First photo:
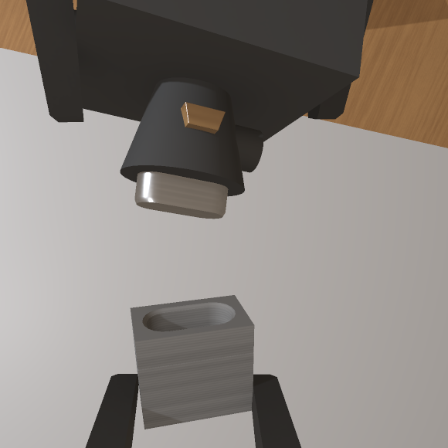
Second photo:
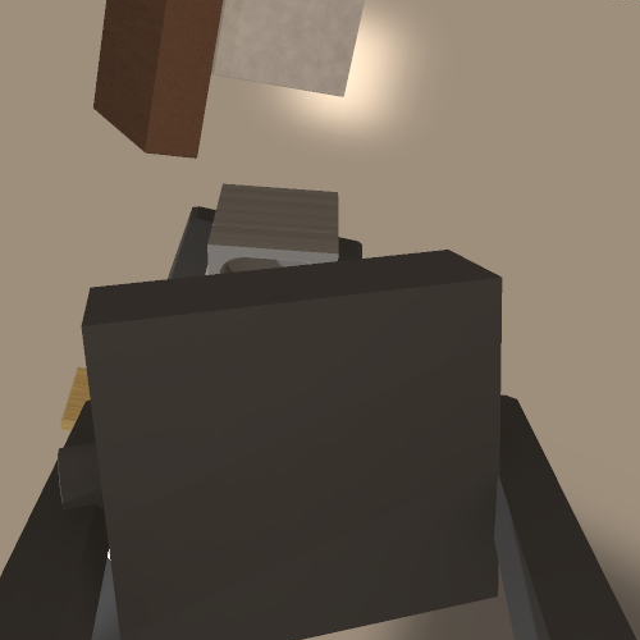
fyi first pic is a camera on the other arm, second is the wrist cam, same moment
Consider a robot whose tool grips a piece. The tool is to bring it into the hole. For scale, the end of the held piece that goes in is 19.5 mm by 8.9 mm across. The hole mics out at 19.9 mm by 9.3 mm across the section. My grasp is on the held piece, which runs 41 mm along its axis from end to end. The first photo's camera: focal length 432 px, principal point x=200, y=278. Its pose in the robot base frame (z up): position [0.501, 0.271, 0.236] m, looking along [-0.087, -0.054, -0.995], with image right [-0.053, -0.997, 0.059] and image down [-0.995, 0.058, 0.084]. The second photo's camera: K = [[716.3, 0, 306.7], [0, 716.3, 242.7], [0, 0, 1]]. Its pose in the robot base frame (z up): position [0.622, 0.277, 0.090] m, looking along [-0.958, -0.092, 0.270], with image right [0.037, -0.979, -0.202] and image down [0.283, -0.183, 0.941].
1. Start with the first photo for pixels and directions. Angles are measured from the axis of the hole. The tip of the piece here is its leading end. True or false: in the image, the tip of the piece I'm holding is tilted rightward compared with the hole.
False
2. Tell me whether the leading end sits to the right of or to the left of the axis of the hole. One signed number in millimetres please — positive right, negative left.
-1
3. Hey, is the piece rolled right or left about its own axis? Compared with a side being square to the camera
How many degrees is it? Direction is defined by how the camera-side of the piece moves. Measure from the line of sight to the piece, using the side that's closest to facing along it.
Right, 14°
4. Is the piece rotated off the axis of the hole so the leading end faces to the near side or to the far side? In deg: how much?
Near side, 26°
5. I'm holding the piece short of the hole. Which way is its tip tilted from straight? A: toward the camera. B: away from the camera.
A
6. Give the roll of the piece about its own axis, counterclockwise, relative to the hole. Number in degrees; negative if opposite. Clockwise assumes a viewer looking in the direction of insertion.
4
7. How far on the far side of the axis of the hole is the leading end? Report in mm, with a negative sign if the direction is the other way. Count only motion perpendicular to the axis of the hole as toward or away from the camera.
2
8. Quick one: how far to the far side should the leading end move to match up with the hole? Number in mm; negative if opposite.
-2
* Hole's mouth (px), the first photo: x=189, y=316
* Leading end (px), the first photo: x=180, y=210
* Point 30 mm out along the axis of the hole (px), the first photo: x=183, y=185
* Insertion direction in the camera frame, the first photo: [0.03, 0.91, 0.41]
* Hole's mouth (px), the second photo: x=271, y=279
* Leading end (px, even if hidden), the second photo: x=259, y=356
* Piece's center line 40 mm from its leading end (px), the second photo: x=312, y=474
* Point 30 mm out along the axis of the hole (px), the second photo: x=259, y=388
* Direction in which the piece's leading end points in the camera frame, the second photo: [-0.23, -0.21, 0.95]
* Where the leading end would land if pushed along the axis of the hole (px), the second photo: x=269, y=272
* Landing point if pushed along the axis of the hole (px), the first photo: x=185, y=312
